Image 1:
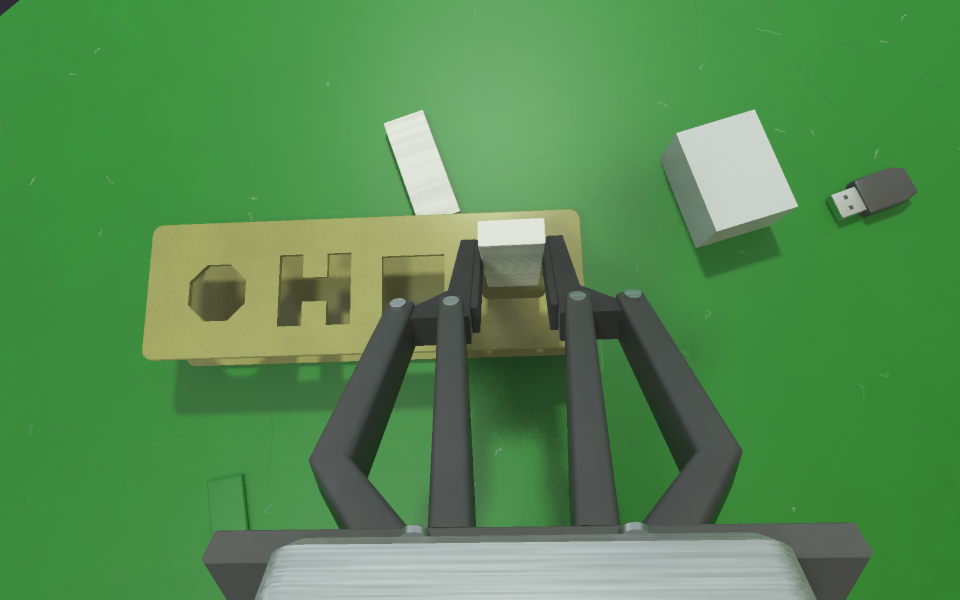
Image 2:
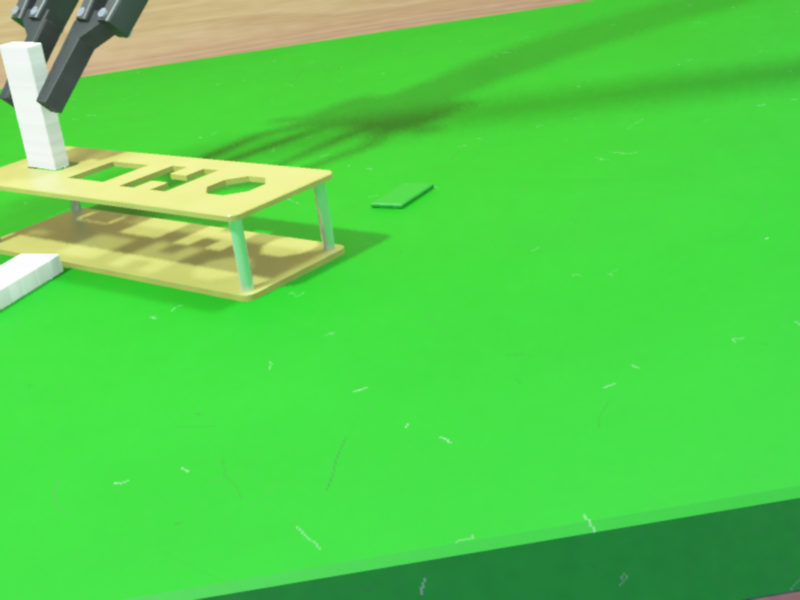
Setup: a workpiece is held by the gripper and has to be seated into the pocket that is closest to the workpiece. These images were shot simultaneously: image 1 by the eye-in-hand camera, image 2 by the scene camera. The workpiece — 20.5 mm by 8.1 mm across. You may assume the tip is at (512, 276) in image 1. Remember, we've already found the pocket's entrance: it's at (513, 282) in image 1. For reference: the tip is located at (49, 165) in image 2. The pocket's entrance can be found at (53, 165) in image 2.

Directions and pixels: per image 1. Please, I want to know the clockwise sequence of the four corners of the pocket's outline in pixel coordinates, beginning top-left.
(480, 267), (544, 264), (546, 297), (481, 299)

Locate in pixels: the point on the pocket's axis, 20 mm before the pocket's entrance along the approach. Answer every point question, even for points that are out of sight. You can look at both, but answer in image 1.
(514, 270)

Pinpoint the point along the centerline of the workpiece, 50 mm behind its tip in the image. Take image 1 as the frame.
(511, 238)

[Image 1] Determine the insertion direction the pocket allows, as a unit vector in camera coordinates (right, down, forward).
[0.04, 0.19, 0.98]

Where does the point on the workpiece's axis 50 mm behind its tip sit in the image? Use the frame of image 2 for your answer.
(23, 57)

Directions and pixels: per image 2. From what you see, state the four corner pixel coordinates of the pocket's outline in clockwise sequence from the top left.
(24, 167), (48, 159), (82, 162), (57, 171)

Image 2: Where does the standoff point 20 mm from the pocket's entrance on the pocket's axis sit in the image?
(42, 122)

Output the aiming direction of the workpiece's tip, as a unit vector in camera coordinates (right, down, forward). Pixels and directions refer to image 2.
[0.12, 0.91, 0.39]

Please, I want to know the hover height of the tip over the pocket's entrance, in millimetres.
0 mm

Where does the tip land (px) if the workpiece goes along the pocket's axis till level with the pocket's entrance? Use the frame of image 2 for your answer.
(49, 166)

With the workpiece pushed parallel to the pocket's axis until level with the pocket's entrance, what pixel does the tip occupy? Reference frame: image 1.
(512, 276)

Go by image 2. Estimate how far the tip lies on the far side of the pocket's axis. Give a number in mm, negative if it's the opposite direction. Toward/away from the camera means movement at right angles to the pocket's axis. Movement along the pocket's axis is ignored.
-1

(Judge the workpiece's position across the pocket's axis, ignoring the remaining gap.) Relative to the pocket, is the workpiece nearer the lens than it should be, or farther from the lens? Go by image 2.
Nearer

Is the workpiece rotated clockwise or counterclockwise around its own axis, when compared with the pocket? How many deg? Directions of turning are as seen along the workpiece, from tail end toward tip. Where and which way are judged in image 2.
0°

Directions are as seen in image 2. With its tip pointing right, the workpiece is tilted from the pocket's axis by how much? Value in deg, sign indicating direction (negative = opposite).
0

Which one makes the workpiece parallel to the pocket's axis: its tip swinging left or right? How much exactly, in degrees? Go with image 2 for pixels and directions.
0°

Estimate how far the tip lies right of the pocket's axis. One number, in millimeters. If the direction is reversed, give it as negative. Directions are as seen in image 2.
-2

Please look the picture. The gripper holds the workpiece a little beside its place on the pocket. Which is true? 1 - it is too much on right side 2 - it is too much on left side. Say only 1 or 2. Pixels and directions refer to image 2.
2

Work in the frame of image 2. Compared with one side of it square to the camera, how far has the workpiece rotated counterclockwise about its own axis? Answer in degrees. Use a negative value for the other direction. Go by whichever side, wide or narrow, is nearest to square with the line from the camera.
33

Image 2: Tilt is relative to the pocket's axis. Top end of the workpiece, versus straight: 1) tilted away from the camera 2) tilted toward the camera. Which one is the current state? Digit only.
2
